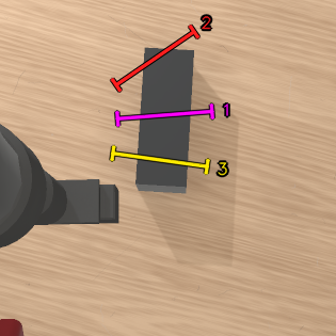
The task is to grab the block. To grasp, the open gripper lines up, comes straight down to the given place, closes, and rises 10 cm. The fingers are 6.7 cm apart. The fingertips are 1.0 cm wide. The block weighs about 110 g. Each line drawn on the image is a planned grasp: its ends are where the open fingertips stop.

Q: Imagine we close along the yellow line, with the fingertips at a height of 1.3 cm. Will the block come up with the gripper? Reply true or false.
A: true
